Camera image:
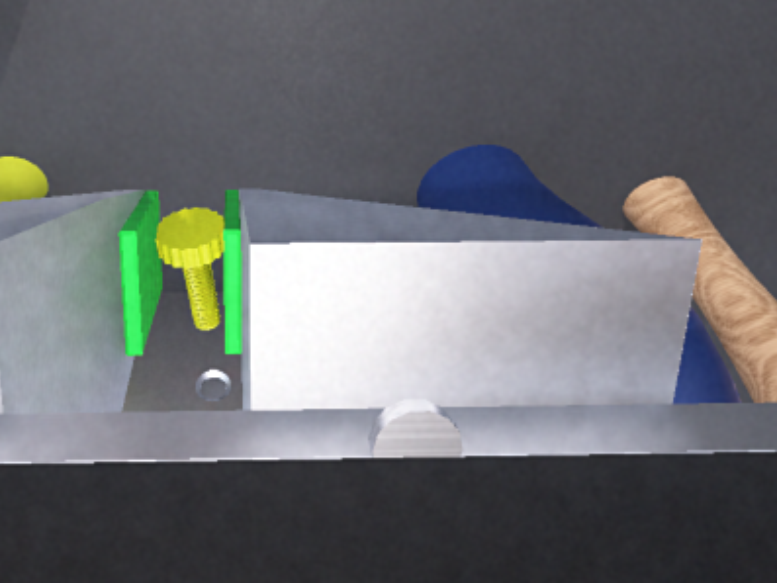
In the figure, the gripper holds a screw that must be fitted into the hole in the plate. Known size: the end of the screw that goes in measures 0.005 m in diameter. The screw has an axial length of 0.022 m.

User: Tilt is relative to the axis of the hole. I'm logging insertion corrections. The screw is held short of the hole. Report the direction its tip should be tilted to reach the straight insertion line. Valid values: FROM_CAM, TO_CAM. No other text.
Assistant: FROM_CAM

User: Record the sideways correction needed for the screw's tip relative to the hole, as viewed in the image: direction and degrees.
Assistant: Left, 5.6°

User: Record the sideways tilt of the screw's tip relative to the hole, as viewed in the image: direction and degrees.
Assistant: Right, 5.6°

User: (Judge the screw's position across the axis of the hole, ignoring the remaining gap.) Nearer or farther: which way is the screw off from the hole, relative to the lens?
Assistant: Nearer

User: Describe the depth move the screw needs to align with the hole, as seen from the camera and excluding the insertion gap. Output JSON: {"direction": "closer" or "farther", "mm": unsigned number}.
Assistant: {"direction": "farther", "mm": 6}
